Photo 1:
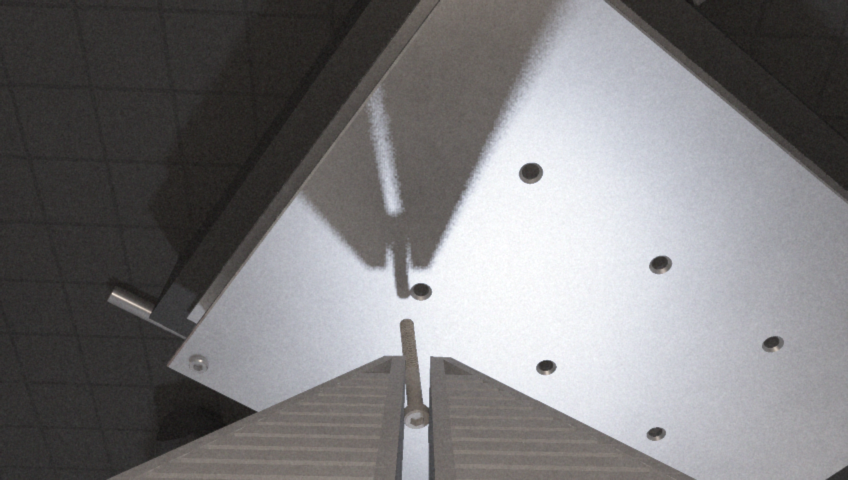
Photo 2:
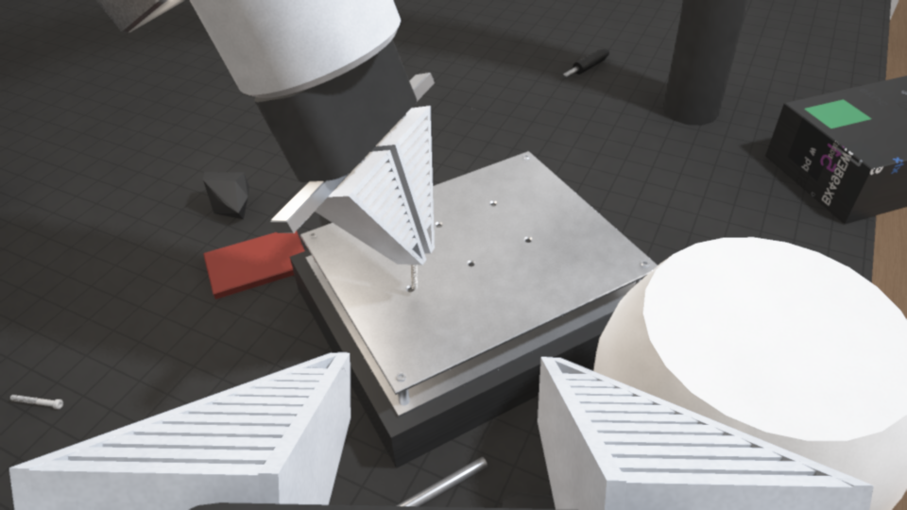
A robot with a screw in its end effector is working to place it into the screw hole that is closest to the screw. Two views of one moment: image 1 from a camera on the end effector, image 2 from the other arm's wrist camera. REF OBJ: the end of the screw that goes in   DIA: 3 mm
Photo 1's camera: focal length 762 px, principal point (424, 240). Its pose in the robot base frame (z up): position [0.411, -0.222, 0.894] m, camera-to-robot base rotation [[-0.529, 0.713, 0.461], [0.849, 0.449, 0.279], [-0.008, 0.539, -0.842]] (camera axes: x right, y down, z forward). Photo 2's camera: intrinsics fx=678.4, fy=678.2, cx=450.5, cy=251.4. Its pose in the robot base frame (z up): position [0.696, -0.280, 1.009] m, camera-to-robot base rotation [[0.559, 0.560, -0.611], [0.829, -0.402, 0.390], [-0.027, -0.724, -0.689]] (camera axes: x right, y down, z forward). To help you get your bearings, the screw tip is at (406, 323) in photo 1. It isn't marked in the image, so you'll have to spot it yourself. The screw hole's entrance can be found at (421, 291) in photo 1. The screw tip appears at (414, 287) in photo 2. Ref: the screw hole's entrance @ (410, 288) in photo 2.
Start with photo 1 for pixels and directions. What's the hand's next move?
Swing the screw's back end 5° to the left, pivoting on its tip. Shift the screw 2.8 mm to the right and 4.1 mm nearer to the camera. Then guide it straight in.
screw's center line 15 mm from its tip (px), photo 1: (412, 373)
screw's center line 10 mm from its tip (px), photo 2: (414, 271)
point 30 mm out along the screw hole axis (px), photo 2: (406, 244)
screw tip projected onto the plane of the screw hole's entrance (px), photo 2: (415, 295)
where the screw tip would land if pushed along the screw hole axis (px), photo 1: (407, 307)
